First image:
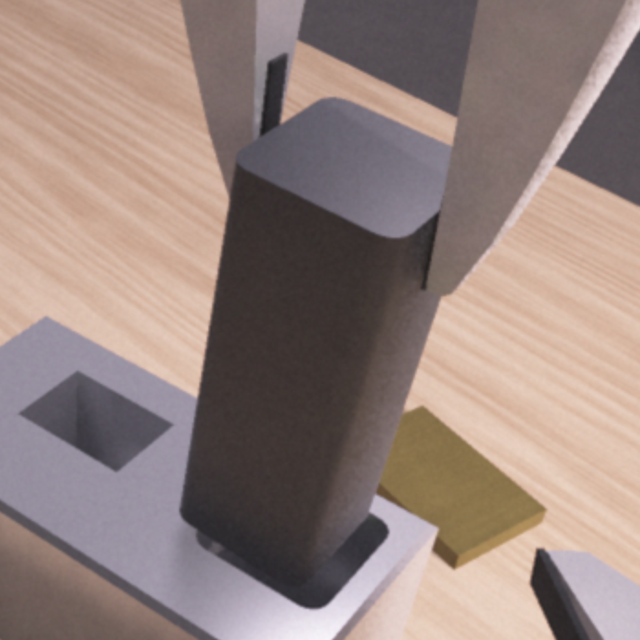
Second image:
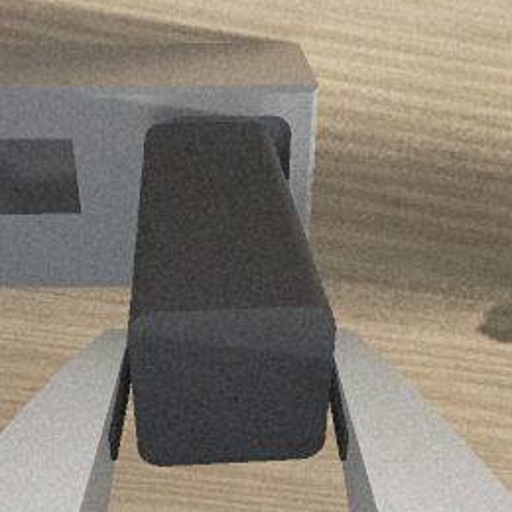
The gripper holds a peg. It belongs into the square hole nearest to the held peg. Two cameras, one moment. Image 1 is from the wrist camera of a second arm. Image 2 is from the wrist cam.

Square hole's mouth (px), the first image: (293, 532)
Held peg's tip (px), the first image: (275, 509)
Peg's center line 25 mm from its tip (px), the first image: (293, 434)
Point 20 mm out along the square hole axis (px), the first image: (306, 472)
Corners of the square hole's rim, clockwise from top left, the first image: (186, 538), (272, 458), (397, 527), (317, 617)
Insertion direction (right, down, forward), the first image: [-0.07, 0.71, 0.70]
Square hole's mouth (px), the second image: (227, 175)
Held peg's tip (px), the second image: (208, 181)
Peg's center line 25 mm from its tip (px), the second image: (212, 220)
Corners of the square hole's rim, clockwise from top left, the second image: (163, 116), (292, 115), (286, 230), (169, 231)
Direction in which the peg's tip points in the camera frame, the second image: [-0.07, -0.52, 0.85]
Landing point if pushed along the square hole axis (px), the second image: (208, 176)
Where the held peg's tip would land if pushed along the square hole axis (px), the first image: (273, 521)
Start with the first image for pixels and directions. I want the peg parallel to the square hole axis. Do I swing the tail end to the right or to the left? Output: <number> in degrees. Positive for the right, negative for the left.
-2
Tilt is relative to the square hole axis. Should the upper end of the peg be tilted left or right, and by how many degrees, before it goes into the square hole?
Left, 2 degrees
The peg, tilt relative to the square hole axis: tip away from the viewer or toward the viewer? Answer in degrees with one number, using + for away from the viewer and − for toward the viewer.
2
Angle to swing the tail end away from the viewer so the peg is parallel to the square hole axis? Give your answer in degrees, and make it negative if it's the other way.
2
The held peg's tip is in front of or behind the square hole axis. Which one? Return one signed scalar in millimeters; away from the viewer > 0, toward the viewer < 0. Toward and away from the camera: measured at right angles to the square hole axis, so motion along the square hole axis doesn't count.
2.4
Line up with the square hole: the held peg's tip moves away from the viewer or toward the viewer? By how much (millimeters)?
2.4 mm toward
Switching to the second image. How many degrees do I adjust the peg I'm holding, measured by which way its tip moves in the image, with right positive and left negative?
3°
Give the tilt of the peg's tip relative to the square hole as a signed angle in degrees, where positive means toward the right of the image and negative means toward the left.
-3°
